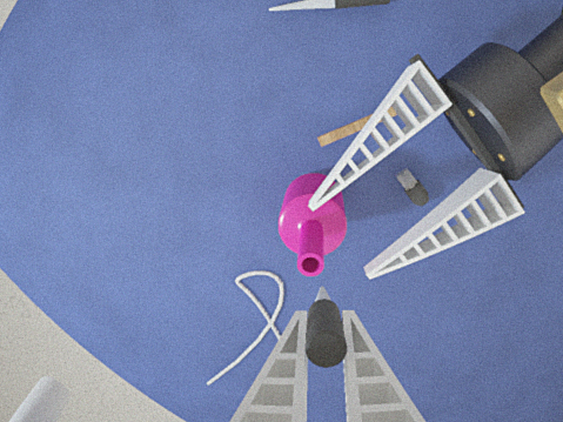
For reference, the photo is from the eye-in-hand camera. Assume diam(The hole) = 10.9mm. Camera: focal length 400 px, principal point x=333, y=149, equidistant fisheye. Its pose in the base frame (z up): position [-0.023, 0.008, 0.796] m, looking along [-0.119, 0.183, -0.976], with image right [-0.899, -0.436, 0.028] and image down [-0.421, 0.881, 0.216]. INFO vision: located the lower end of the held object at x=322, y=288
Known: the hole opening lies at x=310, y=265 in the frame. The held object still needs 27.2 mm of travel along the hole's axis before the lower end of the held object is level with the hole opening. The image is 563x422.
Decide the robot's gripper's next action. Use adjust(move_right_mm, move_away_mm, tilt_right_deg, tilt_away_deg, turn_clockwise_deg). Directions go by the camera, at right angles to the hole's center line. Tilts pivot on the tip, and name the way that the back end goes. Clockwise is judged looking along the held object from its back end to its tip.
adjust(-6.8, 1.0, 0, 21, 0)
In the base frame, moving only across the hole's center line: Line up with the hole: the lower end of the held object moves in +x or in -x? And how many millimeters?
+x, 5.9 mm
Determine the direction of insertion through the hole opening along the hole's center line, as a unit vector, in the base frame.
[0.00, 0.00, -1.00]
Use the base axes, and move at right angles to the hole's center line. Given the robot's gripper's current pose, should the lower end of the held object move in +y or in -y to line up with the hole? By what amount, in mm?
+y, 3.7 mm
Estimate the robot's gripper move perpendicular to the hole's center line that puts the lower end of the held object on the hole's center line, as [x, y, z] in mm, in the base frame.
[5.9, 3.7, 0.0]
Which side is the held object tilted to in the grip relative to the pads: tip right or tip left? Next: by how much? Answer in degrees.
left, 1°
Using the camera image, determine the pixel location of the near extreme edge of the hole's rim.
x=310, y=257
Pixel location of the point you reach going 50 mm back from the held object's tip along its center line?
x=323, y=312
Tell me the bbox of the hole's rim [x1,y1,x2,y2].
[301, 257, 319, 272]
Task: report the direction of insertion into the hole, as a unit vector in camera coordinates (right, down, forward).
[-0.03, -0.22, 0.98]
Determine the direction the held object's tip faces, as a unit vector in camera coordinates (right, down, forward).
[-0.04, 0.14, 0.99]
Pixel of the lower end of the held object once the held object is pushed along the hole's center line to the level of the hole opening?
x=322, y=263
